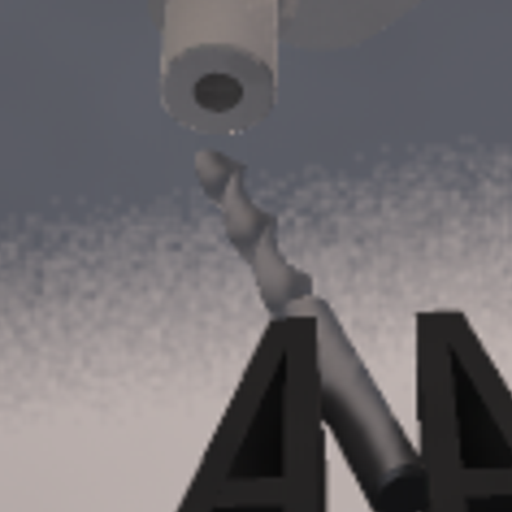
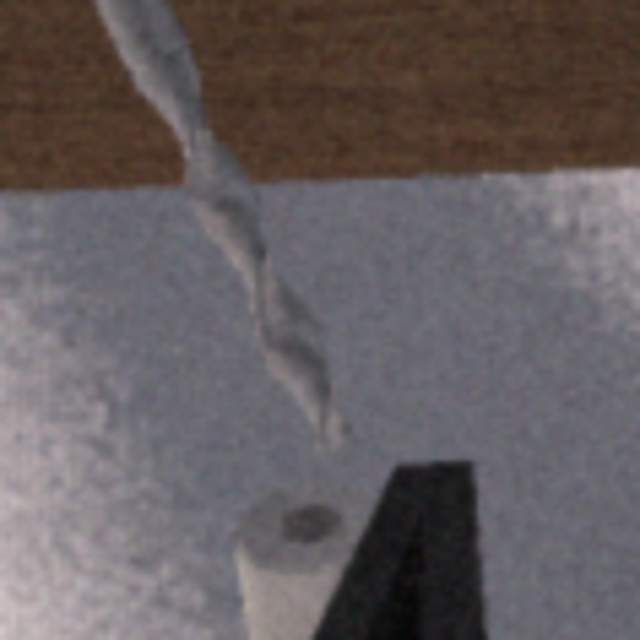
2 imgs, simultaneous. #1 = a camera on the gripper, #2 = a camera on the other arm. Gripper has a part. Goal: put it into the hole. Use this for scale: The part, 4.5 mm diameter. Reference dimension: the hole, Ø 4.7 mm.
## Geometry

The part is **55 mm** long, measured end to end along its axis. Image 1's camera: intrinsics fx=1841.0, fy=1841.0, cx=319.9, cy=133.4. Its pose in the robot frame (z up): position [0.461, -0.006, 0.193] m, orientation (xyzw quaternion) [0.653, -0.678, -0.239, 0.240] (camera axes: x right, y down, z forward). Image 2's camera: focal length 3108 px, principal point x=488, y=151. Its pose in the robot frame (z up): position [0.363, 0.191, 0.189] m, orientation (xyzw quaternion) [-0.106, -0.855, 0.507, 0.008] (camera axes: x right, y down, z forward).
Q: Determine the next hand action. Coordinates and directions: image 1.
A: Swing the part's rear end 14 deg left and 17 deg away from the camera, pivoting on its leading end. Shift the part 2.7 mm toward the camera. Then push it straight in.
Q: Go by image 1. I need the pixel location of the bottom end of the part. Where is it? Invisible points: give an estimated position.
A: x=216, y=162
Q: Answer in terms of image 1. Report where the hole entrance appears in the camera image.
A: x=217, y=92
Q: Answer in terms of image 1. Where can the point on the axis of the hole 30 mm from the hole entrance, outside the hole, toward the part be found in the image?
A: x=207, y=319
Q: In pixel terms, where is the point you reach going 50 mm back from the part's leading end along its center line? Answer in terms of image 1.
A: x=379, y=453
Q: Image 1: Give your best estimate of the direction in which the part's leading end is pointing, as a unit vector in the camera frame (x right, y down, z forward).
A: [-0.27, -0.39, 0.88]
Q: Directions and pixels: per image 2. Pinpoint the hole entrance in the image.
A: x=309, y=524
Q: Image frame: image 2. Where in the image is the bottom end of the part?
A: x=335, y=439
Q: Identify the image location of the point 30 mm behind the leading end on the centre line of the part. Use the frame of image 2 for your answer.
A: x=162, y=65
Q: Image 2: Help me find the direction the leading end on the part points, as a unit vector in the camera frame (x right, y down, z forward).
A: [0.39, 0.89, 0.25]
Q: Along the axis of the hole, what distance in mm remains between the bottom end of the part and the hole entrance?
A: 6.9 mm
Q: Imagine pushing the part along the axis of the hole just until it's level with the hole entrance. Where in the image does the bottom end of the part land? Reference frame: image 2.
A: x=346, y=517
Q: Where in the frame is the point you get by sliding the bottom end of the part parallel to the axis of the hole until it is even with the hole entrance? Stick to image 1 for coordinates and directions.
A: x=218, y=115
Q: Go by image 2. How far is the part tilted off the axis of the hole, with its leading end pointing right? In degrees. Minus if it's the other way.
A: 16
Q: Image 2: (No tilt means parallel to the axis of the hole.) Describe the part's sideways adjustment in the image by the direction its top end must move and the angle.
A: Right, 16°
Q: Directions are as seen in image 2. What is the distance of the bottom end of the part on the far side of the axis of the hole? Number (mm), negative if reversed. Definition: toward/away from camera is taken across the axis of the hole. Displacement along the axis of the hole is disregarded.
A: 0.1
